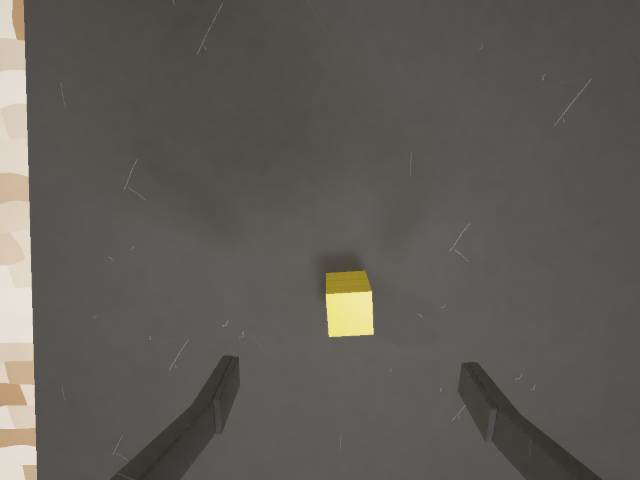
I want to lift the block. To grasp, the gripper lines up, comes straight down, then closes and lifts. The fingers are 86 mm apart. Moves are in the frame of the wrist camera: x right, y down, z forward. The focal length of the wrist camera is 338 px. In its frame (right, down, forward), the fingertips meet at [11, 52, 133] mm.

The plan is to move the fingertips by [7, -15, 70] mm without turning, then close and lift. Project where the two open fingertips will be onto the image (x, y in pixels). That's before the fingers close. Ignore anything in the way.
[279, 300] and [423, 304]

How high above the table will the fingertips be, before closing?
14 mm

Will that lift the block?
Yes.
